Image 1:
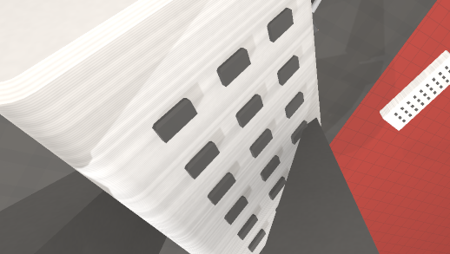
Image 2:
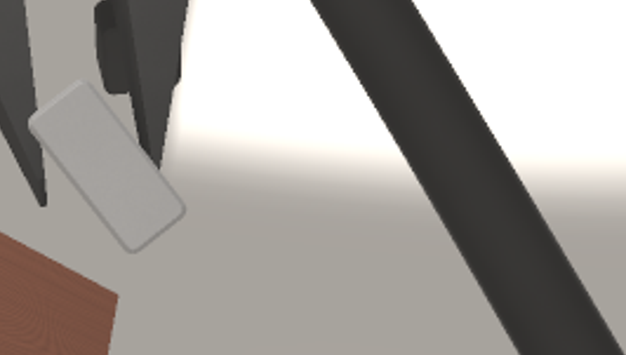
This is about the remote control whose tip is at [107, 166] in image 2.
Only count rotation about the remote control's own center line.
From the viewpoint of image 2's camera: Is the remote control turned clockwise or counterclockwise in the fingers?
counterclockwise
